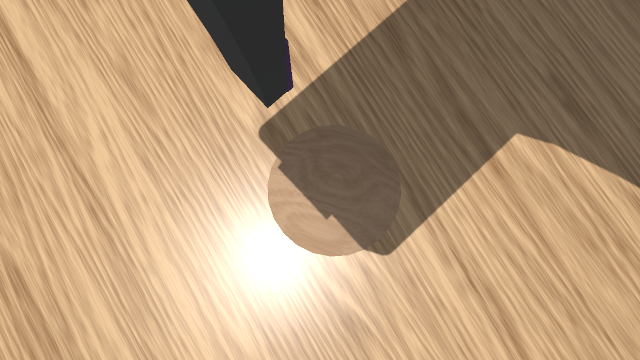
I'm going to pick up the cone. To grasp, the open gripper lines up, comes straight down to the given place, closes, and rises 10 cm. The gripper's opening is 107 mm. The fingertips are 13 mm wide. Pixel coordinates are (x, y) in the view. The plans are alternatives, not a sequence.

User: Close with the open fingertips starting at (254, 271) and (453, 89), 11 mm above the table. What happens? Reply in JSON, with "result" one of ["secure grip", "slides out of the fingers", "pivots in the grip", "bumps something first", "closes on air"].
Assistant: {"result": "slides out of the fingers"}

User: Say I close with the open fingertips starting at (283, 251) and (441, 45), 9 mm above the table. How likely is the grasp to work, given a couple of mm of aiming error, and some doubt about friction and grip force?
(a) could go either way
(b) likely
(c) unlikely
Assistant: c
